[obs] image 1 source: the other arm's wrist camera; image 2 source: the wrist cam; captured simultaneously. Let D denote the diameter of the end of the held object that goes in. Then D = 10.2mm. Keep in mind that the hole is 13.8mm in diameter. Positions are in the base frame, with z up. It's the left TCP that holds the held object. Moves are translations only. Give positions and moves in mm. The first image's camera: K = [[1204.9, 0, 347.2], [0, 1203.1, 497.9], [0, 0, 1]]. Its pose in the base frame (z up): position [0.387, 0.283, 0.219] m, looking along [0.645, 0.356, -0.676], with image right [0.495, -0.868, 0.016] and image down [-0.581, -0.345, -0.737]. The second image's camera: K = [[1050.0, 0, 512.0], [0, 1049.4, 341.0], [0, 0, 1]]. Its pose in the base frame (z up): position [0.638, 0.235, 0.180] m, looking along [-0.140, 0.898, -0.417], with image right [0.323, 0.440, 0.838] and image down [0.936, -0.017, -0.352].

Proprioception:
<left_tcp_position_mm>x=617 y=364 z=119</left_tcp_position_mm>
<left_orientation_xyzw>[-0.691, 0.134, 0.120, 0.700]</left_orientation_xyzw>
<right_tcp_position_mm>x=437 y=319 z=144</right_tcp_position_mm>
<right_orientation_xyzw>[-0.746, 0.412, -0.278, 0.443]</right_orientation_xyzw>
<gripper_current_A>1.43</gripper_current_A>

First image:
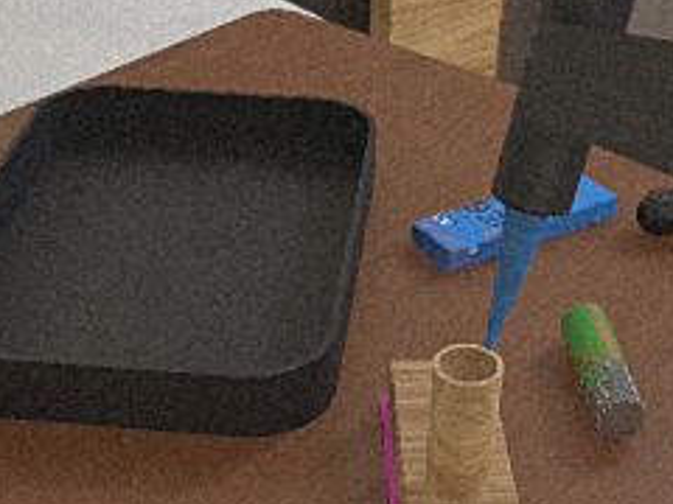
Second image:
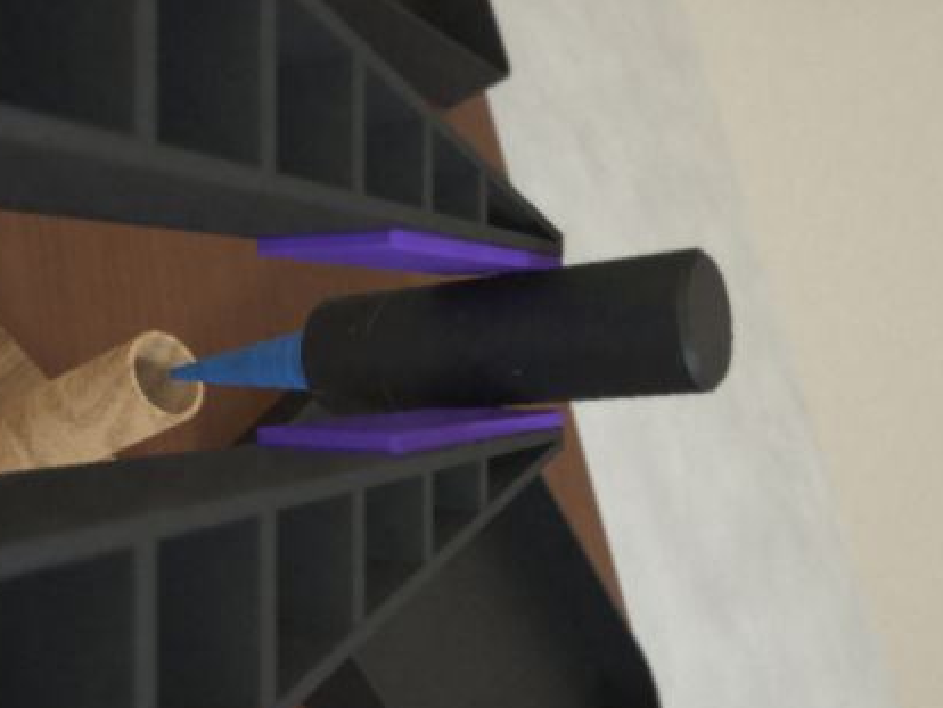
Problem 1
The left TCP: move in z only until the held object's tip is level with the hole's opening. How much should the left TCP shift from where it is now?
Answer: x=0 y=0 z=-5
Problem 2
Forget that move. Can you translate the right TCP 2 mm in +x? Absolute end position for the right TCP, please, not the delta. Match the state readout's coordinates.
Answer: x=439 y=319 z=144
